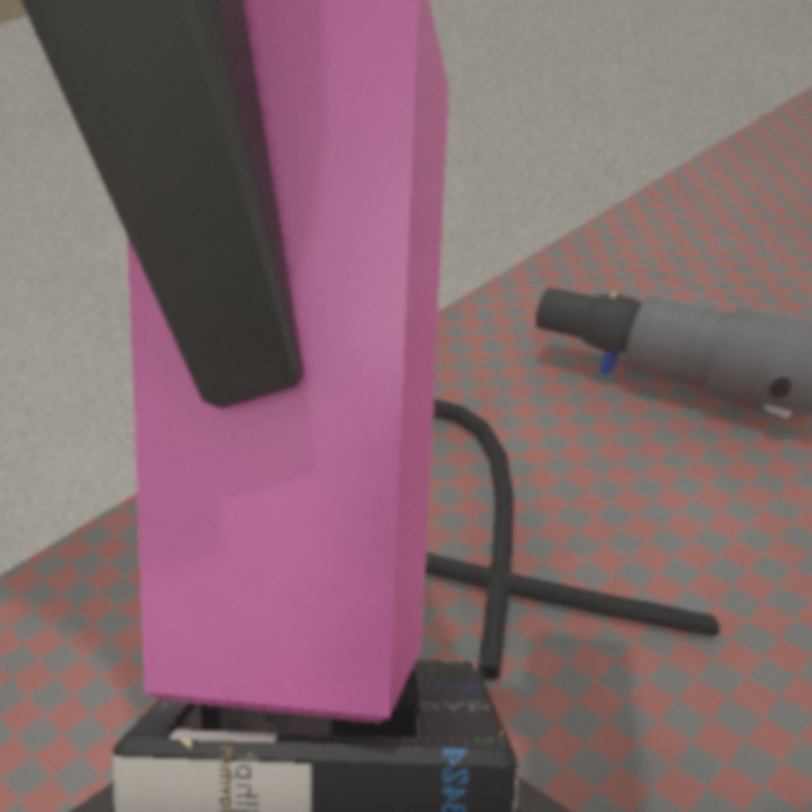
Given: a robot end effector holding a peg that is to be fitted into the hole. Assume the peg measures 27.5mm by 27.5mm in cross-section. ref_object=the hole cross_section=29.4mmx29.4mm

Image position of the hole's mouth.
(306, 696)
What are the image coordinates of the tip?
(296, 676)
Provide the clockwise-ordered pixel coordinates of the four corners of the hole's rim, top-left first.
(218, 665), (415, 670), (424, 738), (165, 730)
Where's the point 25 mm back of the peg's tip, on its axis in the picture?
(298, 472)
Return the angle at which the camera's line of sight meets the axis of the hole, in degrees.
73°
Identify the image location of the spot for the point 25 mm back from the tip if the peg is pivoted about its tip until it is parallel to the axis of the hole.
(296, 471)
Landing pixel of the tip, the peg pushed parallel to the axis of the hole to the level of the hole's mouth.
(296, 706)
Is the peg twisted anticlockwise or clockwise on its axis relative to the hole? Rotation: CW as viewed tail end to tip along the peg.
Clockwise
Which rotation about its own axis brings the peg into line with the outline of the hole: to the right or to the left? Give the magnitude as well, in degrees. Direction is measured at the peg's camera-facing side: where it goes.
Right, 9°
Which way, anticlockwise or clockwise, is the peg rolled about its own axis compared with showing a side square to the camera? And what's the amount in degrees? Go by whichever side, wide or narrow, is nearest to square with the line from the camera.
Clockwise, 15°
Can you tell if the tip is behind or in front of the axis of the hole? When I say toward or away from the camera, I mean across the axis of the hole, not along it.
In front
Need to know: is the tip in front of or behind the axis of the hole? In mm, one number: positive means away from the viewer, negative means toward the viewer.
-4
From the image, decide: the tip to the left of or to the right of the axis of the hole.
Left
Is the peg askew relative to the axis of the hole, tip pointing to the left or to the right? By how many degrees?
Left, 1°
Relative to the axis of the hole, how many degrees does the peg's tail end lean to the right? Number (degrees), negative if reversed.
1
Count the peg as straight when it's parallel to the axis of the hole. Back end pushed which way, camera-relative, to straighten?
Away from the camera.
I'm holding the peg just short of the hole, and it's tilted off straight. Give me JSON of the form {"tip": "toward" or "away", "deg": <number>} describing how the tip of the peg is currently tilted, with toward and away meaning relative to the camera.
{"tip": "away", "deg": 3}
